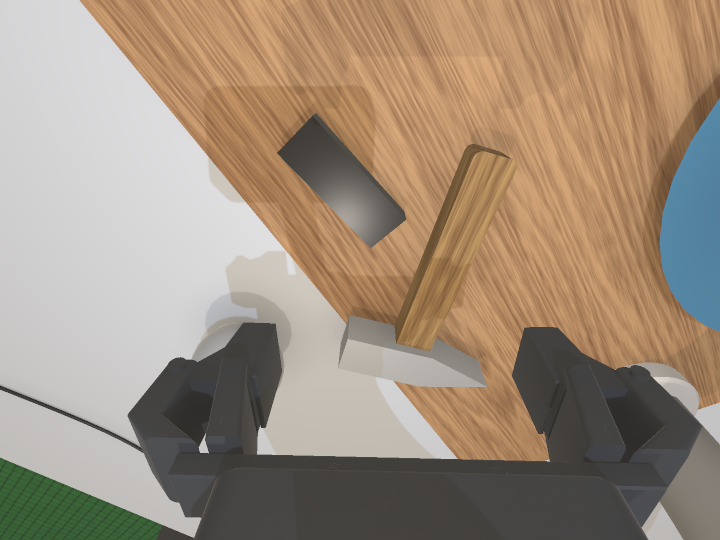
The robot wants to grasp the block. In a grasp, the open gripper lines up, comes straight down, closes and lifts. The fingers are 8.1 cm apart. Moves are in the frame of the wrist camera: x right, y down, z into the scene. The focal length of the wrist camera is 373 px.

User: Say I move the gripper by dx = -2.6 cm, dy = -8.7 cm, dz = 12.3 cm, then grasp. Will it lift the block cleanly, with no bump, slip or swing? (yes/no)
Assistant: yes

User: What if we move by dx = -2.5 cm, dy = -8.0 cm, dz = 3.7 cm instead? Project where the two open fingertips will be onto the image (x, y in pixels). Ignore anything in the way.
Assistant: (239, 150) and (423, 150)

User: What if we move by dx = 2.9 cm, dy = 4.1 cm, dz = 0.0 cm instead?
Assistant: (364, 468) and (604, 474)
